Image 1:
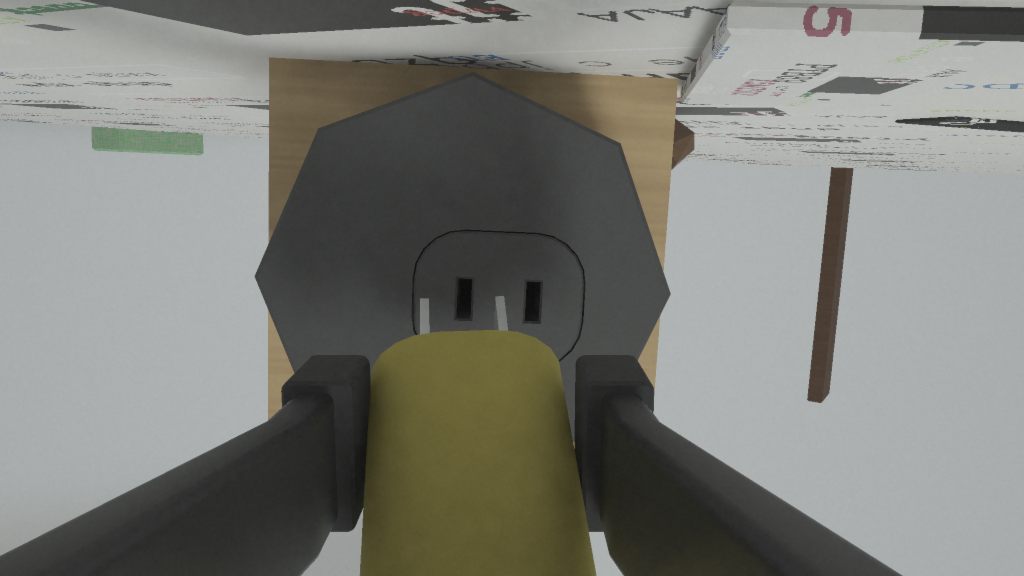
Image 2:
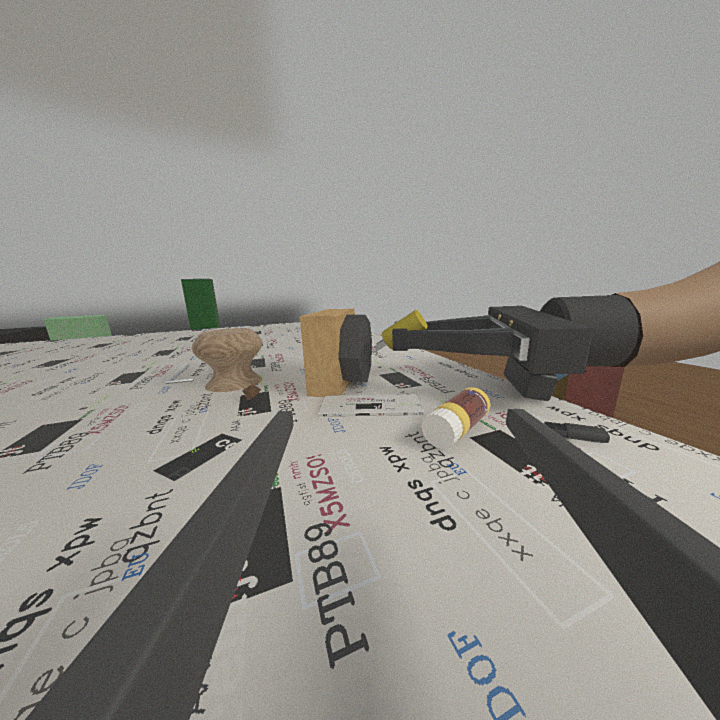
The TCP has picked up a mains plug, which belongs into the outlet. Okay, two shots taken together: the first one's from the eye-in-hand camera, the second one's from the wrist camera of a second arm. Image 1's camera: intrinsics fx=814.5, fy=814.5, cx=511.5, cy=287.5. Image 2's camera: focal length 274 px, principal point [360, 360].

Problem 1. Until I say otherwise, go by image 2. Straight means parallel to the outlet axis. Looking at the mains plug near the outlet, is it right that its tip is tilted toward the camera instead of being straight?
No
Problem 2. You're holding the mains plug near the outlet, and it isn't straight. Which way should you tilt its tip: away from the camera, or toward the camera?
toward
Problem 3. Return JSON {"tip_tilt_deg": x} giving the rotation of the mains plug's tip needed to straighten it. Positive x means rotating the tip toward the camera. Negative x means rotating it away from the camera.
{"tip_tilt_deg": 14}
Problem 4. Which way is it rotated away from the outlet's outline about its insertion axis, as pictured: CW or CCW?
CCW
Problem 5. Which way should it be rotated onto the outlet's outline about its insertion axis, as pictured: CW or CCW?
CW
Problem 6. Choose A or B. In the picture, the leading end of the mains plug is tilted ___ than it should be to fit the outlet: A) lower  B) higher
A
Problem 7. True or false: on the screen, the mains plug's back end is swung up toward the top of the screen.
True
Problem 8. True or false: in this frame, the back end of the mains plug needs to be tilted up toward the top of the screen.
False
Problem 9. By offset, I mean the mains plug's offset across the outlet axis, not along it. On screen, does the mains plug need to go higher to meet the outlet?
No
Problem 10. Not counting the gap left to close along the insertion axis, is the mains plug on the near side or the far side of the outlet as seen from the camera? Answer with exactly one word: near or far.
far
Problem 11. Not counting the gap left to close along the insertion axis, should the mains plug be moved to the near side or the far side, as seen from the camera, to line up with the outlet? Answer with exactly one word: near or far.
near
